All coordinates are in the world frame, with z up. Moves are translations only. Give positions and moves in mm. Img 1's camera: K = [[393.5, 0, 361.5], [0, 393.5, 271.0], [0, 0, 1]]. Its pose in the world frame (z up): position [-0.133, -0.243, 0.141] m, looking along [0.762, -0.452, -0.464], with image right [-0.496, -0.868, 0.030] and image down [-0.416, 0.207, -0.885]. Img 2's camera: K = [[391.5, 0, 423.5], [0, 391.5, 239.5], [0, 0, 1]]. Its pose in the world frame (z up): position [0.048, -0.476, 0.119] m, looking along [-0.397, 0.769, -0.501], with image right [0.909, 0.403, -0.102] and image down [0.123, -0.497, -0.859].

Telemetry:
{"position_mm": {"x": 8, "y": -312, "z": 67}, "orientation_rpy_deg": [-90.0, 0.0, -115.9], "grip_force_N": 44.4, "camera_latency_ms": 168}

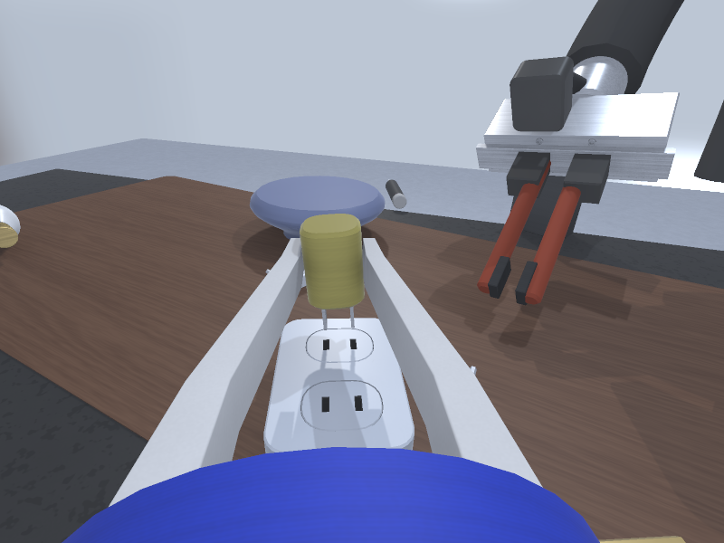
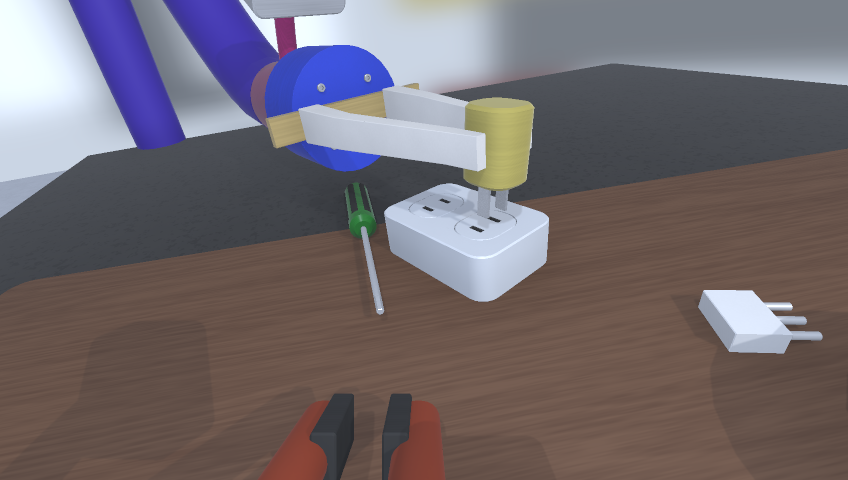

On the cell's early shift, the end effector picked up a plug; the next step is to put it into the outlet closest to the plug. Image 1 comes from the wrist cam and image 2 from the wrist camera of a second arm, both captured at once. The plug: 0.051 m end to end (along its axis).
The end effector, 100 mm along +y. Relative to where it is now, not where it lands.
{"x": 0, "y": 100, "z": 0}
